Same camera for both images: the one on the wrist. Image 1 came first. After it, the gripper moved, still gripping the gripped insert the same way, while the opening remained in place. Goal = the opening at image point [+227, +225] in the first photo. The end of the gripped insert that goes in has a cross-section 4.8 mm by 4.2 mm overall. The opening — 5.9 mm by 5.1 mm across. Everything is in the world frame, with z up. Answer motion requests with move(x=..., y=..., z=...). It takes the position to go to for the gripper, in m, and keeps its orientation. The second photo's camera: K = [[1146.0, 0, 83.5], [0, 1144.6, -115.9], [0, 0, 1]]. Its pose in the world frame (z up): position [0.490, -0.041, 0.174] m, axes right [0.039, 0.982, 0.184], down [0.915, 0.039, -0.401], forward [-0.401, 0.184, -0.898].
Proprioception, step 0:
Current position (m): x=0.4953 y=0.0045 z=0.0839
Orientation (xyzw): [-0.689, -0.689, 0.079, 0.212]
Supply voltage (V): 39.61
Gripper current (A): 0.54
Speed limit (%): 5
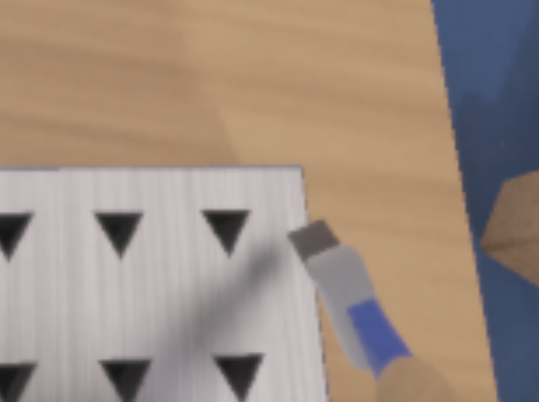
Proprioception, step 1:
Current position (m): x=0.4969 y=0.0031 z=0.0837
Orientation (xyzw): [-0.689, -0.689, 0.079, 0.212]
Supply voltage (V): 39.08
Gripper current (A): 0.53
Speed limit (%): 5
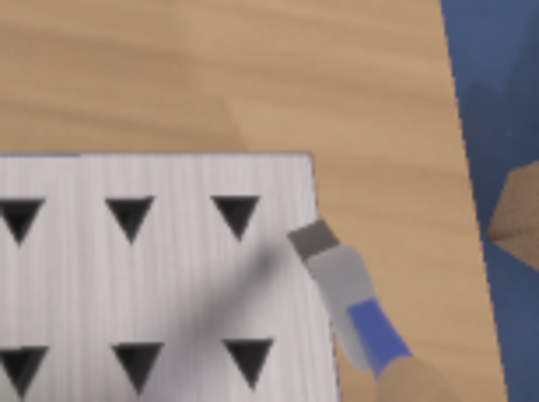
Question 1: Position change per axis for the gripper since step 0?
x=0.0016 y=-0.0014 z=-0.0002
